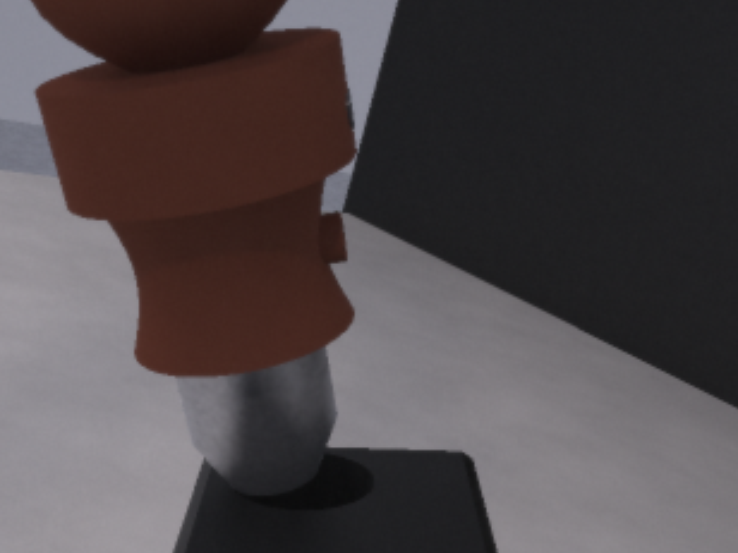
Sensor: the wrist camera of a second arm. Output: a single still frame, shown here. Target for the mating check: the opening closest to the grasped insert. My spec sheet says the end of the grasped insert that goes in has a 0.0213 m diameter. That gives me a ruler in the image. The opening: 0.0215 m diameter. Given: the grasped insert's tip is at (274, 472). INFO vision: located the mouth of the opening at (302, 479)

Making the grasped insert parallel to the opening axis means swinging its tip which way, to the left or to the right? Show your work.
Tip at (274, 472)
50 mm back along its center line: (201, 124)
If it were straight, that would be at (275, 114)
The difference has a component of 72.8 px to the left
At about 7.95 px/mm, that's 72.8 / 7.95 = 9.2 mm
Its tail end leans asin(9.2 / 50) = 11° that way, so its tip points to the right
Answer: Left
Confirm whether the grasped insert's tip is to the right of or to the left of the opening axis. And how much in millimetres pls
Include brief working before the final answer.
Tip at (274, 472), opening at (302, 479)
Gap along the axis ≈ 1.5 mm
Pushed straight in, it lands at (274, 481)
Its miss has a component of 28.2 px to the left
Scale that way ≈ 6.76 px/mm
Offset = 28.2 / 6.76 = 4.2 mm
Answer: 4.2 mm left
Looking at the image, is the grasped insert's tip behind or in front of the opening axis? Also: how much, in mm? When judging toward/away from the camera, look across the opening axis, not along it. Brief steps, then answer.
Tip at (274, 472), opening at (302, 479)
Gap along the axis ≈ 1.5 mm
Pushed straight in, it lands at (274, 481)
Its miss has a component of 2.9 px toward the viewer
Scale that way ≈ 2.74 px/mm
Offset = 2.9 / 2.74 = 1.1 mm
Answer: 1.1 mm in front
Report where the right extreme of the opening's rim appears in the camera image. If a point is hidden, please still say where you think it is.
(374, 479)
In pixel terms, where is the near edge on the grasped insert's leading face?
(274, 494)
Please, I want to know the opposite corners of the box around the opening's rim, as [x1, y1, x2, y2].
[229, 451, 374, 510]
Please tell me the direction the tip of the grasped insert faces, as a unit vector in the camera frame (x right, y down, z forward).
[0.16, 0.86, 0.48]
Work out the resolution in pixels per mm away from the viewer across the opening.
2.7
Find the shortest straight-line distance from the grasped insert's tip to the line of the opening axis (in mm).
4.3
